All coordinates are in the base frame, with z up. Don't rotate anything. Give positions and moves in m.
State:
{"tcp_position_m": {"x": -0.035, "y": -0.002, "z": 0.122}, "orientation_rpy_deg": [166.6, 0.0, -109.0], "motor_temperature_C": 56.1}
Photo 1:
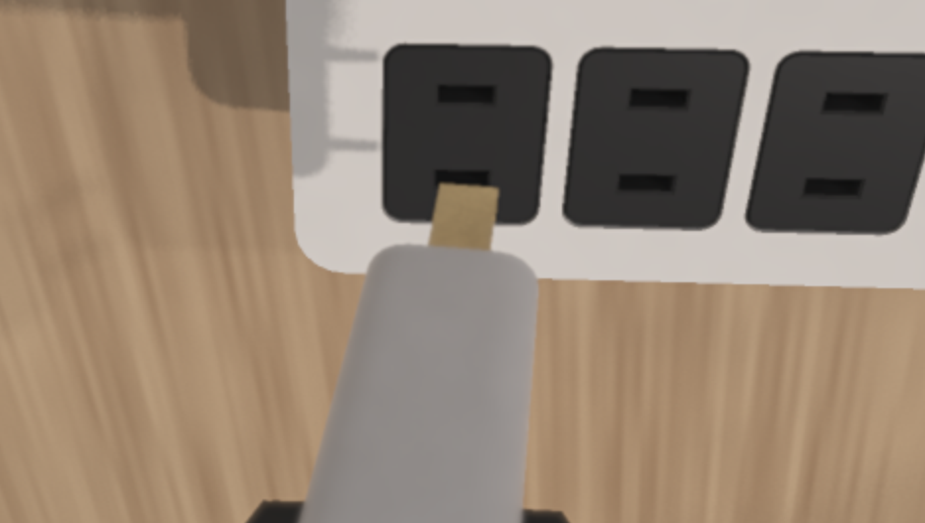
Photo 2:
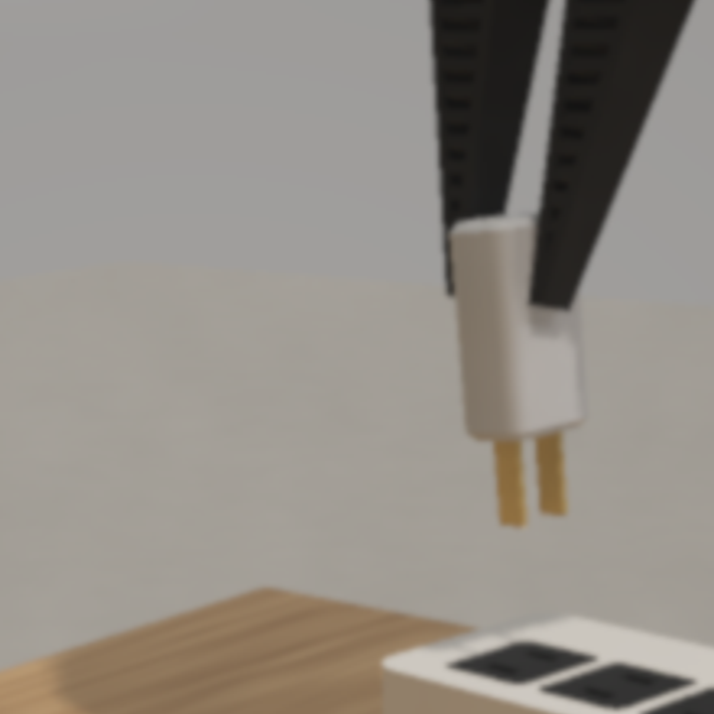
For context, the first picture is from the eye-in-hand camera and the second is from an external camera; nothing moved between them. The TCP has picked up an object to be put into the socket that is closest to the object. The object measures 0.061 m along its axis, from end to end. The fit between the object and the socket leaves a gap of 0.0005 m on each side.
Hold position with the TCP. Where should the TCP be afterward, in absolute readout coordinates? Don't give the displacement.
{"x": -0.035, "y": -0.002, "z": 0.122}
